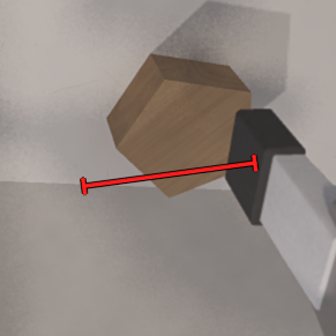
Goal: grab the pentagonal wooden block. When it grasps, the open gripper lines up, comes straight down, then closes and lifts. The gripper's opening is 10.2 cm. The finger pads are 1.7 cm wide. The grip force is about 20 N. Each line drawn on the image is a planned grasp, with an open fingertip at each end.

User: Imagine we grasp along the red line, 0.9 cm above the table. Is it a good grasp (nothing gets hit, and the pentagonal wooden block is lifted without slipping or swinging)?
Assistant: No
